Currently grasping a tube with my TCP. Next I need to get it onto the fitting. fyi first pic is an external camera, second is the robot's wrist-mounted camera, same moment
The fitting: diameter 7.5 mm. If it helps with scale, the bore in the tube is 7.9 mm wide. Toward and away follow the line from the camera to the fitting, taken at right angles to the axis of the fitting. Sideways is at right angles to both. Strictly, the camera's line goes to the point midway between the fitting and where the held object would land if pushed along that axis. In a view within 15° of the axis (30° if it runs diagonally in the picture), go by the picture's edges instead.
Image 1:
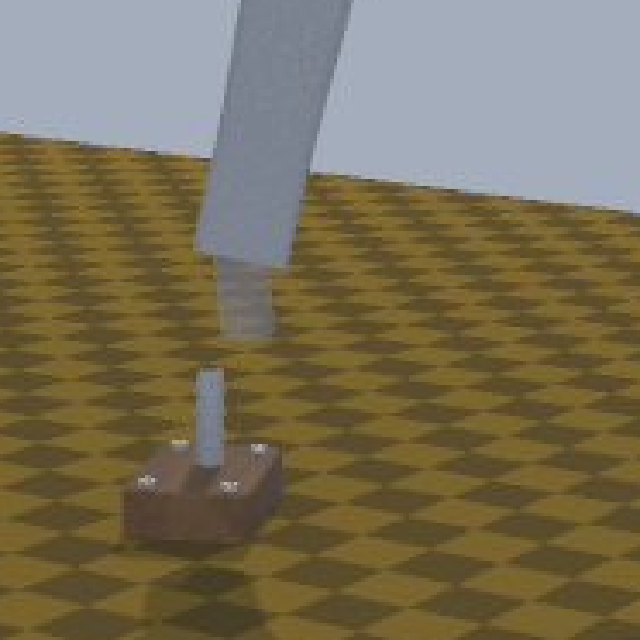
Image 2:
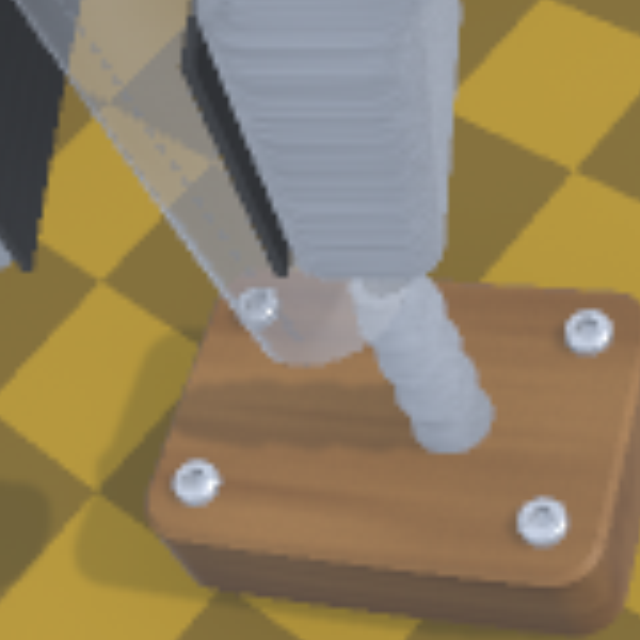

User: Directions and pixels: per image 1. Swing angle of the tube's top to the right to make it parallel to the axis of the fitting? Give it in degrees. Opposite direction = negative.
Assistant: +6
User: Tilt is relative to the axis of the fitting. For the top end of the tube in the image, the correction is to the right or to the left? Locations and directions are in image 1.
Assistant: right
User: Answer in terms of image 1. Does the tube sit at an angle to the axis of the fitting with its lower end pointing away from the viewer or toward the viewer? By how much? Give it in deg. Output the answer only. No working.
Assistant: away, 9°
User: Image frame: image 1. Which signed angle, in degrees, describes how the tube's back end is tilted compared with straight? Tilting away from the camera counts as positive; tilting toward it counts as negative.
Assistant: -9°
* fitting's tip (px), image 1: (210, 371)
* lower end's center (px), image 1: (248, 331)
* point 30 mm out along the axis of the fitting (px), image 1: (210, 248)
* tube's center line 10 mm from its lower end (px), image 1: (244, 292)
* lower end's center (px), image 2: (332, 300)
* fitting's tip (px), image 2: (384, 278)
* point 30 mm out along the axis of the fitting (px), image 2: (265, 26)
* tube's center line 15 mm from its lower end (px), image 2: (240, 163)
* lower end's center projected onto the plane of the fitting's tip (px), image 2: (371, 372)
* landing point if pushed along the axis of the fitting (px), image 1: (247, 372)
